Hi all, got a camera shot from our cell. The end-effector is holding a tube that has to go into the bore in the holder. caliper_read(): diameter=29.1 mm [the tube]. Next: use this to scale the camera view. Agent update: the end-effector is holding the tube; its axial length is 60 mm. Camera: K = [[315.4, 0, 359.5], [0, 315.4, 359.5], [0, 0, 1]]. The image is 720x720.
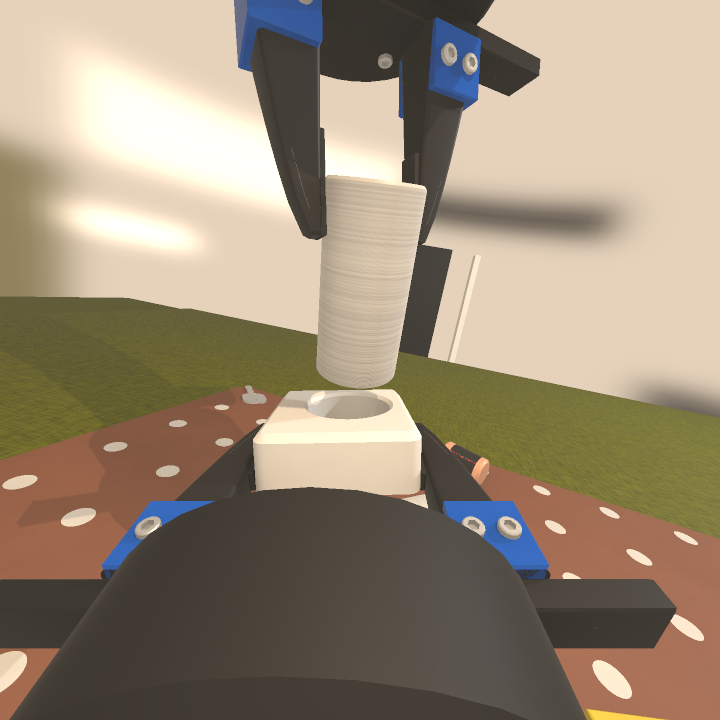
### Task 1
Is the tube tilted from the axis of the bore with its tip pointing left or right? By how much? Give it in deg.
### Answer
6° left
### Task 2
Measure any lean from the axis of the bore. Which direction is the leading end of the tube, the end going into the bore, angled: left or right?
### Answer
left
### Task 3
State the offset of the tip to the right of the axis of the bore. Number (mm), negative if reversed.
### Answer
2.7
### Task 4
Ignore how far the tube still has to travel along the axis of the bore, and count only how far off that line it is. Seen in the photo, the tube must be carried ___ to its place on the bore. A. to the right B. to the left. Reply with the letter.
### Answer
B
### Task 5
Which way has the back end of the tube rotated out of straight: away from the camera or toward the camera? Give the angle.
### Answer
Toward the camera, 18°
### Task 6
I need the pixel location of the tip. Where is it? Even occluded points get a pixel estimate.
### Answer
(355, 366)
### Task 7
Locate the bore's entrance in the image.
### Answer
(348, 403)
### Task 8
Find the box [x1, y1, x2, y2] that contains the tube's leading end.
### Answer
[316, 349, 394, 388]
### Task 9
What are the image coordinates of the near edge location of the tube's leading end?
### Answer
(354, 388)
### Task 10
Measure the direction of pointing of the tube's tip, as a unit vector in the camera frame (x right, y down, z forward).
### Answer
[-0.10, 0.88, 0.47]
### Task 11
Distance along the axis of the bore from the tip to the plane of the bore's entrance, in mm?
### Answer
13.7 mm
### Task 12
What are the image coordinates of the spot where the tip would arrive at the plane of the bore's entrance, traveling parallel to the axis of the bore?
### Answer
(356, 402)
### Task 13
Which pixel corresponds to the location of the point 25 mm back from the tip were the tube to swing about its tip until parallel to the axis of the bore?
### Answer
(355, 298)
